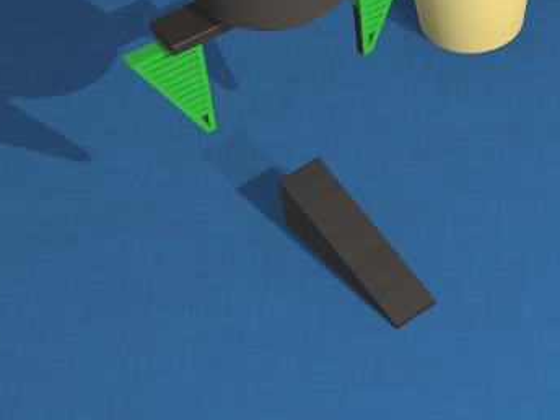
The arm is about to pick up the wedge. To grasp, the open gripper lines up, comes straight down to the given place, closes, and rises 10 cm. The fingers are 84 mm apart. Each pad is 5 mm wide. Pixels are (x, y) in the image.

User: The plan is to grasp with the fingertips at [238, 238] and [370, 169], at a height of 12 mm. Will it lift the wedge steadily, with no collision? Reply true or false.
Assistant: true
